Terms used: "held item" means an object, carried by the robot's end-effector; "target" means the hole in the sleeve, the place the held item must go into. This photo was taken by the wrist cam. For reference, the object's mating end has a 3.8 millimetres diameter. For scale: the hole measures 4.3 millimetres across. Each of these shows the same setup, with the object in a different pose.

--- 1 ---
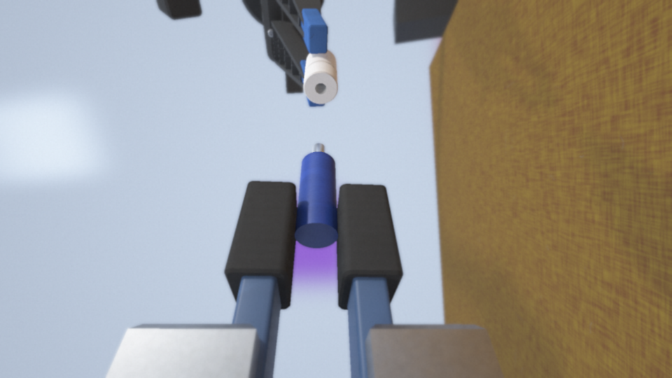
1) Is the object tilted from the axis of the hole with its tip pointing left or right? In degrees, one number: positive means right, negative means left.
0

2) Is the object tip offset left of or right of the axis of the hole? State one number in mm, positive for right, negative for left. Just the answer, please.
0.0

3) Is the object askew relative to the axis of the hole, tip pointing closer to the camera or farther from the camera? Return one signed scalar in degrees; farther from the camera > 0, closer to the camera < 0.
0

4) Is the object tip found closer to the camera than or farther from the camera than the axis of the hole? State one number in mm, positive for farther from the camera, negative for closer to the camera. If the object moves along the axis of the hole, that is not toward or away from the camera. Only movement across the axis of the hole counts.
0.0

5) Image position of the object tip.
[319, 148]

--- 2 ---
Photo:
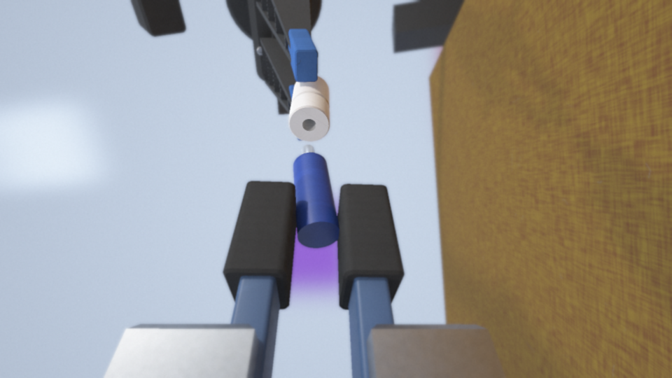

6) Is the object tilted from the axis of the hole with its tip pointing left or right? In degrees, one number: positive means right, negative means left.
-7

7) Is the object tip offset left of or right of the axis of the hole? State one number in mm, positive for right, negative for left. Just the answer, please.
0.2

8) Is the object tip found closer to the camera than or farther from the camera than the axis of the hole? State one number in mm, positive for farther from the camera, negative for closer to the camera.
1.3

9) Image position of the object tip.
[308, 149]

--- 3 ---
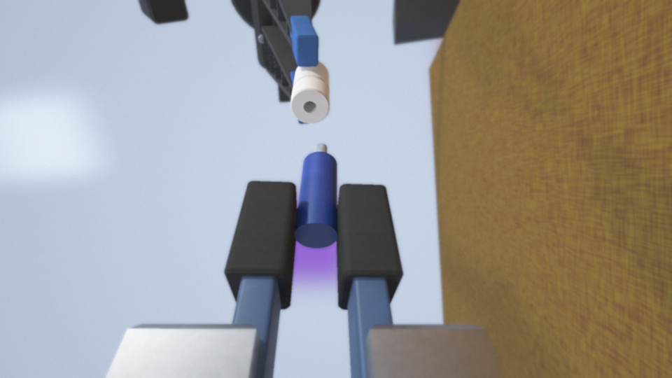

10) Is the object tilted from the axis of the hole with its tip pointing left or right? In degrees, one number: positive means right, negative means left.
1

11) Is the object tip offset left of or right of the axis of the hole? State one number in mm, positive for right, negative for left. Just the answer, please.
4.0

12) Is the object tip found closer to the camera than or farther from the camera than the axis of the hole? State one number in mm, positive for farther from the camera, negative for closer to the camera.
1.4

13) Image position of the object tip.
[321, 148]

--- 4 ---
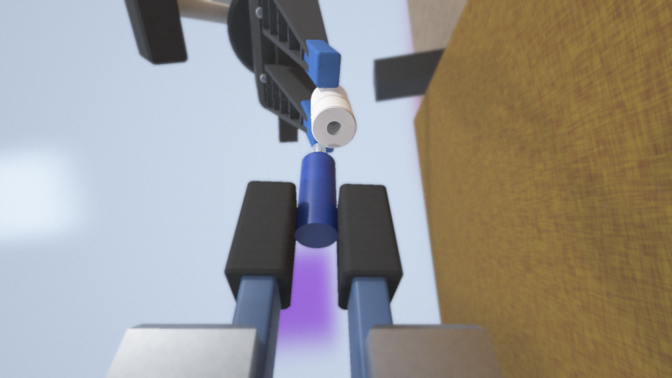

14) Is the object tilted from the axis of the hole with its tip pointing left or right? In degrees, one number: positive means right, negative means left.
4

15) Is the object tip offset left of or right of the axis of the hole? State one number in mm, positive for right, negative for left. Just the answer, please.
-4.9

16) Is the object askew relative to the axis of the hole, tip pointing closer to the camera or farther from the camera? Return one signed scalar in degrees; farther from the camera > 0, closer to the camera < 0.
-10

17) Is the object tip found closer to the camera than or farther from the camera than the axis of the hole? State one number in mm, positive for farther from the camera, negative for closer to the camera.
4.4

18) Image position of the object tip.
[319, 148]

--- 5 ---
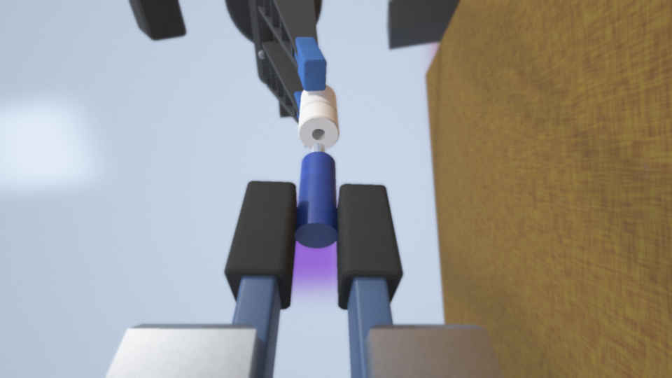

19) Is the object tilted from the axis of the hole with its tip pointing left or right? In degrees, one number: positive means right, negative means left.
1

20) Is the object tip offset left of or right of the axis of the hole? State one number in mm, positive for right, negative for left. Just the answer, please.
0.1

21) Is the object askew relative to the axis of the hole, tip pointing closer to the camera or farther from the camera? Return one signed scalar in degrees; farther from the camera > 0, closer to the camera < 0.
-1

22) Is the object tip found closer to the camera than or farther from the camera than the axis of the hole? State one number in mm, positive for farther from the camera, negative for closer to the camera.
-1.8

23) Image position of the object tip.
[319, 148]
